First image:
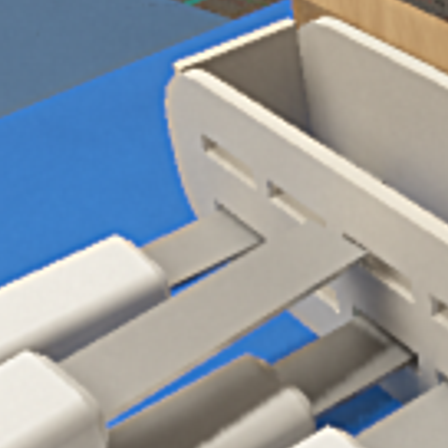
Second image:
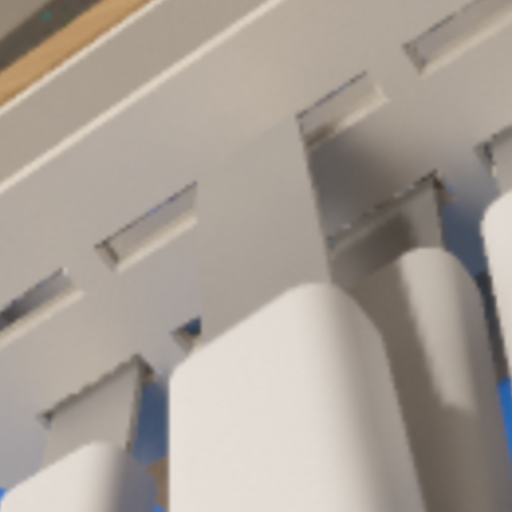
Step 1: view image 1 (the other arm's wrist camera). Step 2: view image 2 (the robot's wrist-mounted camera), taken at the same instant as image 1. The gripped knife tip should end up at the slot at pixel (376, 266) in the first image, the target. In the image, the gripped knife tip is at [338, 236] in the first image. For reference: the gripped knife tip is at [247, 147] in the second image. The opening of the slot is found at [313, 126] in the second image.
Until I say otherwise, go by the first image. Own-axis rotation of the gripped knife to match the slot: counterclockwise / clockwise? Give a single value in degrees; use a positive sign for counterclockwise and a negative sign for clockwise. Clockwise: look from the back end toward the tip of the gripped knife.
0

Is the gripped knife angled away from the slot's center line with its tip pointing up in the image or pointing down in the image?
Up

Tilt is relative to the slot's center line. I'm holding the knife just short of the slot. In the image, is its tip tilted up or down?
Up

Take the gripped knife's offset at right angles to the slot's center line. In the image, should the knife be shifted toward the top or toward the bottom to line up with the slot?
Toward the bottom

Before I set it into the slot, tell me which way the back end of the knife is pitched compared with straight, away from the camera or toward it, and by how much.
Toward the camera by 5°

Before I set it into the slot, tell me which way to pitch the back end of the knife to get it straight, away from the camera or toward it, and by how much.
Away from the camera by 5°

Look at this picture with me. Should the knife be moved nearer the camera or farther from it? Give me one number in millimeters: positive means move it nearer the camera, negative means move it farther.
+4 mm
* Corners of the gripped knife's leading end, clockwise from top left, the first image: [310, 219], [368, 251], [368, 255], [310, 222]
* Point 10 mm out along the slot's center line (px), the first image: [329, 291]
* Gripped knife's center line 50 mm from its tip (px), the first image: [93, 385]
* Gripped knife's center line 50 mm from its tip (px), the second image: [272, 345]
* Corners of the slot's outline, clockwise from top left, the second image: [249, 153], [365, 78], [379, 98], [264, 172]
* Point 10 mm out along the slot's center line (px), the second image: [314, 162]
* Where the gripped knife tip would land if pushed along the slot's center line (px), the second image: [247, 141]
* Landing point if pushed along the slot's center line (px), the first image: [346, 232]

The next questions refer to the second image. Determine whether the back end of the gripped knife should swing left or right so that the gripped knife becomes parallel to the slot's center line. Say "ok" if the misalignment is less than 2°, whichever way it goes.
Left
